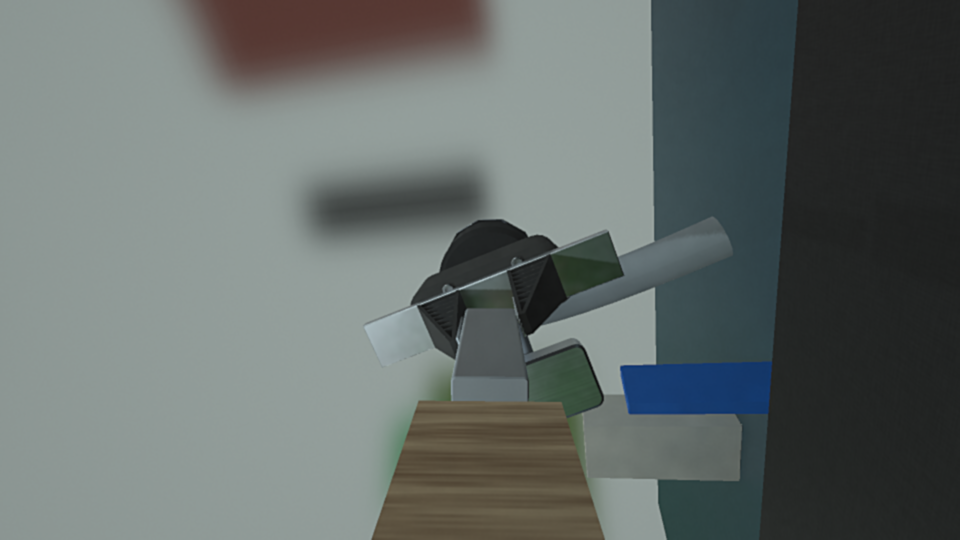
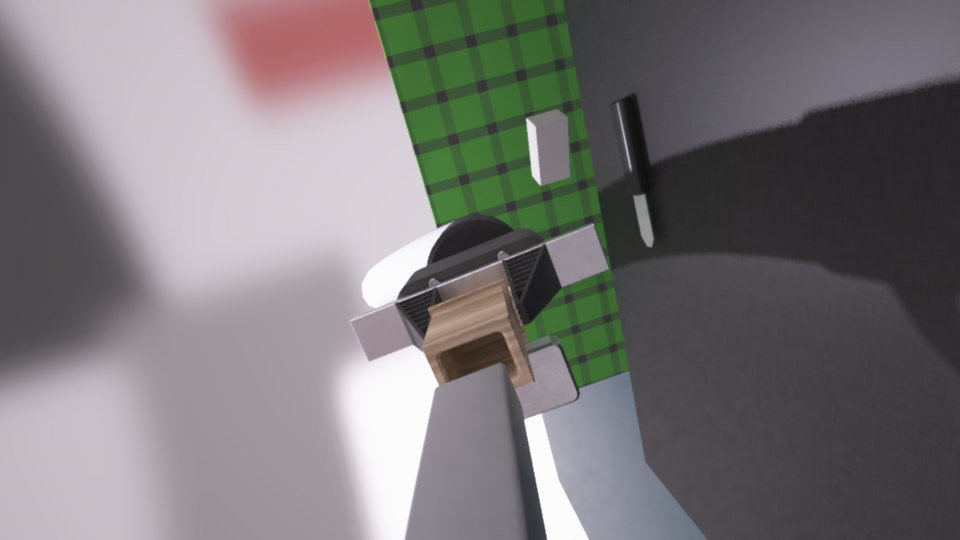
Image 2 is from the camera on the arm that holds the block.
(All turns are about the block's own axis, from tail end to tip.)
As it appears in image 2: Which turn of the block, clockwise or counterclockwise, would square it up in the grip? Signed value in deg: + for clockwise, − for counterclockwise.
+21.9
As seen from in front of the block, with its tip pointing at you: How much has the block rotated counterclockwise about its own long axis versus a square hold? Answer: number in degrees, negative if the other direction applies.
-21.9
